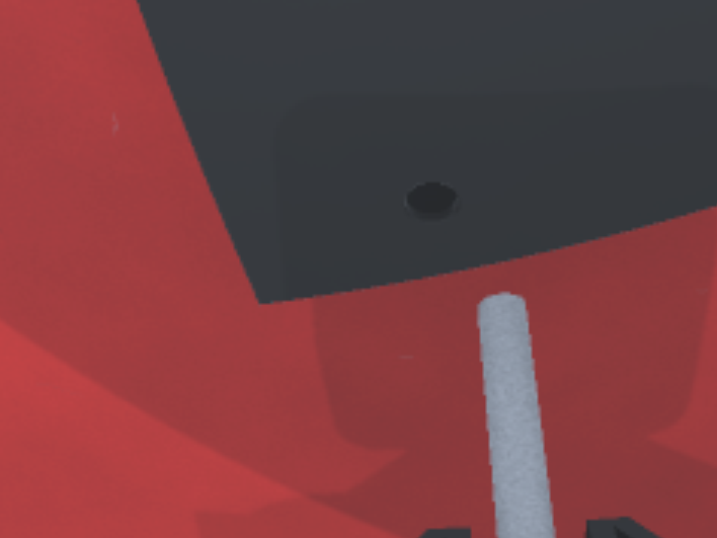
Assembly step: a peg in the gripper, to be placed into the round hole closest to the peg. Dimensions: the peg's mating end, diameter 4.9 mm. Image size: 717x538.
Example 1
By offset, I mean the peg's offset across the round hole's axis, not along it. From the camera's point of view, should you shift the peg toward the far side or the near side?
The near side
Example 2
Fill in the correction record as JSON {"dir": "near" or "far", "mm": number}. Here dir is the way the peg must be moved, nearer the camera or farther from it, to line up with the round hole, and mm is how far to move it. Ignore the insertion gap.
{"dir": "near", "mm": 0.8}
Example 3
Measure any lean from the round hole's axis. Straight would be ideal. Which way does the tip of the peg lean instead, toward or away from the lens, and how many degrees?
Toward the lens, 11°
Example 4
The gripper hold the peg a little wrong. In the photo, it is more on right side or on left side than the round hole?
Right side
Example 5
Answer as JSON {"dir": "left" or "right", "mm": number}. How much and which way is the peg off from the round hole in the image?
{"dir": "right", "mm": 6.2}
